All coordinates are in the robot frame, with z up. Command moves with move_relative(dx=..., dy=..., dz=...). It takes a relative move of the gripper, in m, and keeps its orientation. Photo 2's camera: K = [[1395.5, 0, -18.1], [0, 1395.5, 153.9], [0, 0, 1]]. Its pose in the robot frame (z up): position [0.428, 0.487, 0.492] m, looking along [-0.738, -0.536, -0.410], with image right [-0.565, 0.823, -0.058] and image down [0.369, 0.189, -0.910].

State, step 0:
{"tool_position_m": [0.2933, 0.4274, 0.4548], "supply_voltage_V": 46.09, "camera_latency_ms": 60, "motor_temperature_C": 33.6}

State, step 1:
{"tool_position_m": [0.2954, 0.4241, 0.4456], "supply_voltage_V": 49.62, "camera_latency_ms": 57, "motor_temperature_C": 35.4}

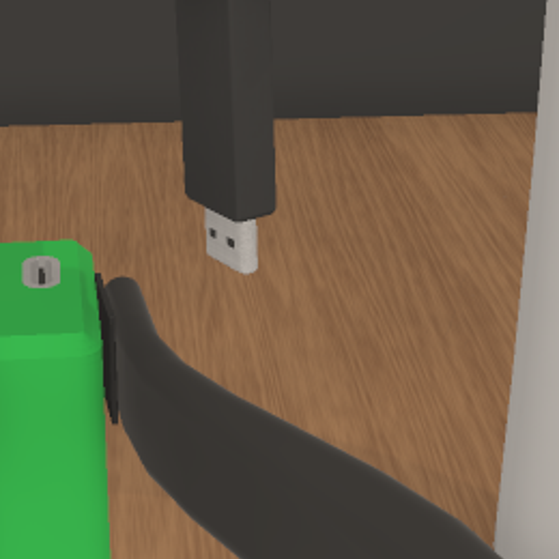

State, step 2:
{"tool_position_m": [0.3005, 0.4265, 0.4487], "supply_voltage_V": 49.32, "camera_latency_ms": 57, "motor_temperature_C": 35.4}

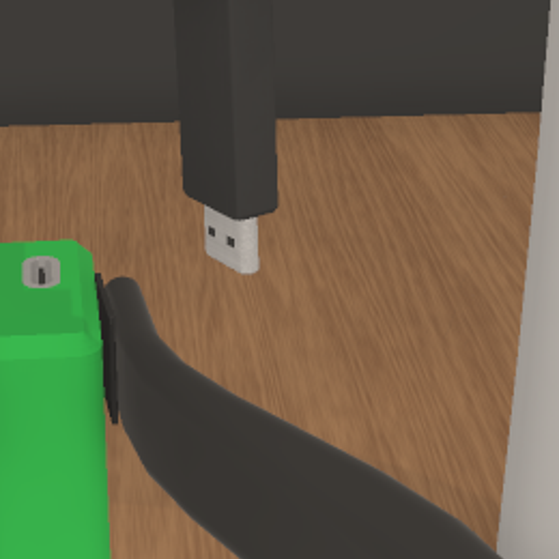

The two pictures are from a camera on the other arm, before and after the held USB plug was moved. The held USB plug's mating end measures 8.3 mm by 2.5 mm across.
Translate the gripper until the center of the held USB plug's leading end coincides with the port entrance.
move_relative(dx=-0.0096, dy=-0.0316, dz=-0.0144)
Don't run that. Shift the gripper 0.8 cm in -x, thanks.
move_relative(dx=-0.0080, dy=0.0000, dz=0.0000)
